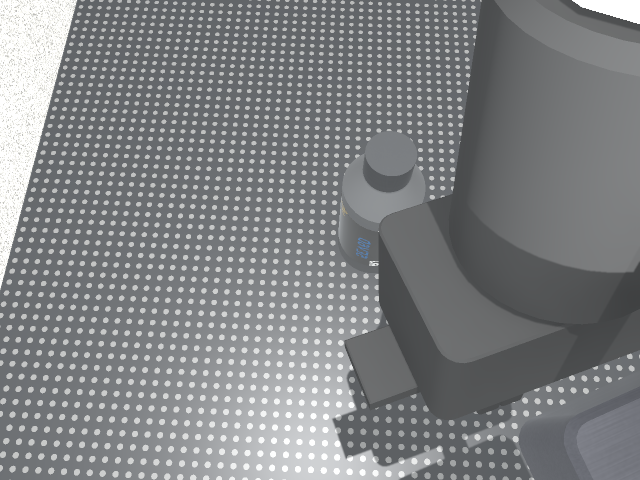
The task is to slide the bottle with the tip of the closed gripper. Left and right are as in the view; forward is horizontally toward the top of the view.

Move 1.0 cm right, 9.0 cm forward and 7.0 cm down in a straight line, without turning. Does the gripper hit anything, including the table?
No.
